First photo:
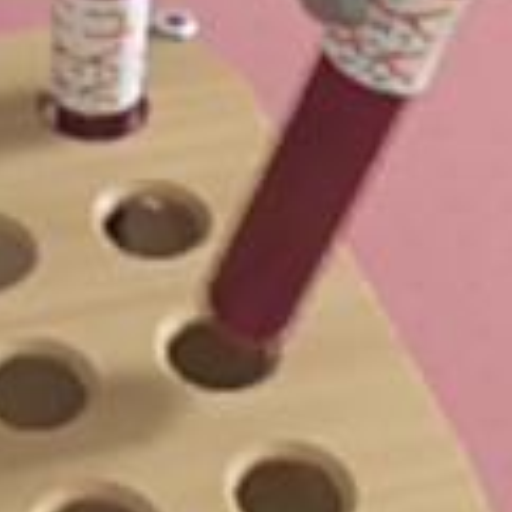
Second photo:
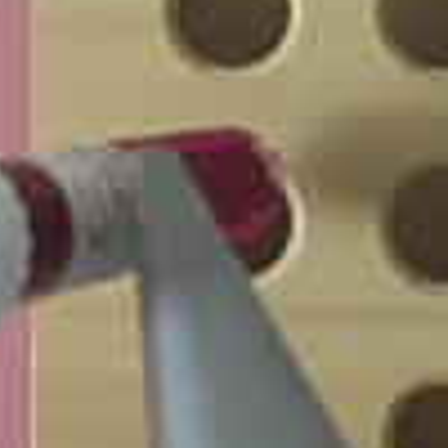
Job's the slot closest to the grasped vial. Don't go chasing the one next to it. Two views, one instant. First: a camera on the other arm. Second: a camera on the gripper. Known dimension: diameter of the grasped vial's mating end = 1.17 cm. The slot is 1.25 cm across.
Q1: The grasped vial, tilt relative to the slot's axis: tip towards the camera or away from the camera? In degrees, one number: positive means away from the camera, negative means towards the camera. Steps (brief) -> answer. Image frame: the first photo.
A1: If it were straight, the grasped vial would be seen about 46° from end-on
It's seen about 56° from end-on
Its rear end leans 56 - 46 = 10° away from the camera, so its tip points towards the camera
So: -10

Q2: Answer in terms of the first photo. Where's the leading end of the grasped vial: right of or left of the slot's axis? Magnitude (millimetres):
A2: 2.2 mm right

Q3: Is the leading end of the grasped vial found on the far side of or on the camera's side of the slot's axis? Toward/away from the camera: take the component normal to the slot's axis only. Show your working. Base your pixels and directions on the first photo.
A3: Tip at x=241, y=317, slot at x=218, y=346
Gap along the axis ≈ 9.1 mm
Pushed straight in, it lands at x=233, y=375
Its miss has a component of 25.9 px towards the camera
Scale that way ≈ 6.24 px/mm
Offset = 25.9 / 6.24 = 4.2 mm
So: camera's side

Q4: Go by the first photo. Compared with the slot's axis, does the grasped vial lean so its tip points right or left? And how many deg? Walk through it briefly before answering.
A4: Tip at x=241, y=317
30 mm back along its center line: x=350, y=102
If it were straight, that would be at x=272, y=106
The difference has a component of 77.8 px right
At about 9.76 px/mm, that's 77.8 / 9.76 = 8.0 mm
Its rear end leans asin(8.0 / 30) = 15° that way, so its tip points left
So: 15° left
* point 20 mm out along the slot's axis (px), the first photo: x=236, y=217
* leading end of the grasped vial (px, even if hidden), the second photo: x=231, y=183
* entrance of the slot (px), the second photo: x=234, y=222
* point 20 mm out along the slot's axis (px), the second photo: x=230, y=239
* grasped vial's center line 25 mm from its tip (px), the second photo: x=141, y=201
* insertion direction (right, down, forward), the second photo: [0.13, 0.10, 0.99]
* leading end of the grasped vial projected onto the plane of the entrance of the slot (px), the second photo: x=233, y=178
